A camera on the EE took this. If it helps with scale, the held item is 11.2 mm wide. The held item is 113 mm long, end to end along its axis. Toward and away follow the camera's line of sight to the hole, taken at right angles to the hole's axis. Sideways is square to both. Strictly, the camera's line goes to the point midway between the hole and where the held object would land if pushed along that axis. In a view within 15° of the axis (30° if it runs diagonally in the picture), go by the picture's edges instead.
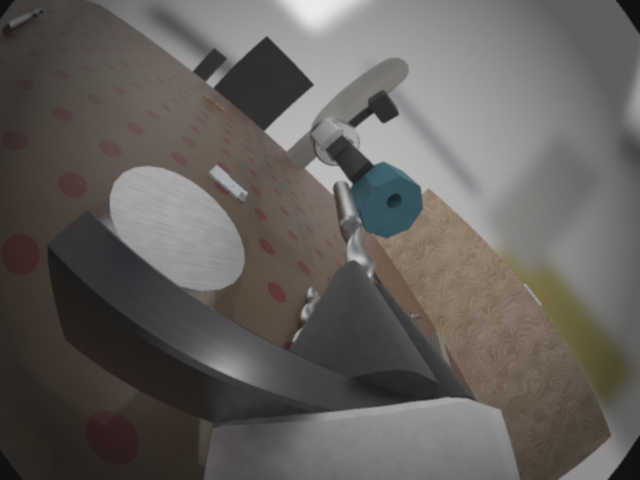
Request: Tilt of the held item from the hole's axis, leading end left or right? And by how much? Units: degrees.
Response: right, 4 deg
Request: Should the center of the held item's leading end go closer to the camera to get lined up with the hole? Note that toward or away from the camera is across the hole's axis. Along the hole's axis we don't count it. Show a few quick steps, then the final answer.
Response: Leading end at [340, 187], hole at [394, 201]
Gap along the axis ≈ 2.3 mm
Pushed straight in, it lands at [340, 186]
Its miss has a component of 44.3 px closer to the camera
Scale that way ≈ 1.16 px/mm
Offset = 44.3 / 1.16 = 38.2 mm
=> no
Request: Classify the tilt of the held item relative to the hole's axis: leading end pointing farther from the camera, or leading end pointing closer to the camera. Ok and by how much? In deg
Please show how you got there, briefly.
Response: Leading end at [340, 187]
50 mm back along its center line: [350, 225]
If it were straight, that would be at [364, 231]
The difference has a component of 11.7 px closer to the camera
At about 1.59 px/mm, that's 11.7 / 1.59 = 7.4 mm
Its rear end leans asin(7.4 / 50) = 9° that way, so its leading end points farther from the camera
=> farther, 9 deg
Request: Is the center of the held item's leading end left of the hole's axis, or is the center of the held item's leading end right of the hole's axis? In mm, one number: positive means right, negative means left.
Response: -25.0
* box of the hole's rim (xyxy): [386, 193, 401, 208]
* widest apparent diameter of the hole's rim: 17 px
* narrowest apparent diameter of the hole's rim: 13 px
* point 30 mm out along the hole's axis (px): [412, 223]
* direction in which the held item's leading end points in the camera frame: [0.00, -0.54, 0.84]
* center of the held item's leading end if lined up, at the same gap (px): [395, 202]
